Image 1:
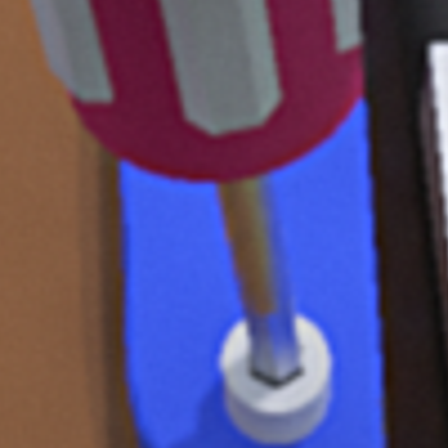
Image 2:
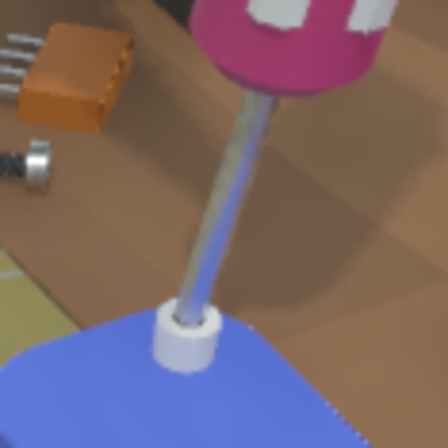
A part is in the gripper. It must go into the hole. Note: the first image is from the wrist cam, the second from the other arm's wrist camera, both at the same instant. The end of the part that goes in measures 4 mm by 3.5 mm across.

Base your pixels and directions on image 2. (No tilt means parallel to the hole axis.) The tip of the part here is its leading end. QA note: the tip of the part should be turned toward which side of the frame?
Right
